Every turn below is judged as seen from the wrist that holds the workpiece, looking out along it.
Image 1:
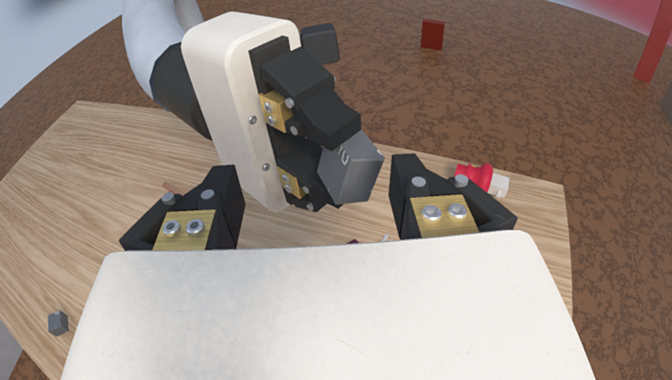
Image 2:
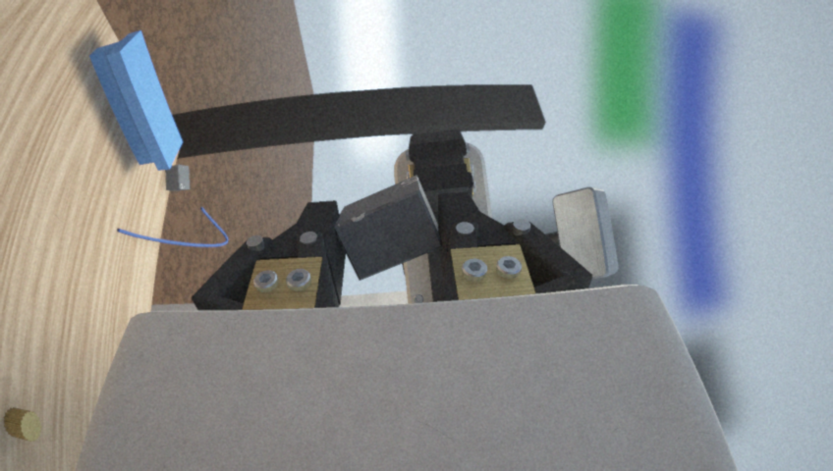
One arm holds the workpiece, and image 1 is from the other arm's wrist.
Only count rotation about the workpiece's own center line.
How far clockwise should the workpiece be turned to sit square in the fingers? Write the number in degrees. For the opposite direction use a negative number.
19.9
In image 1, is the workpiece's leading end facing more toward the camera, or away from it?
Toward
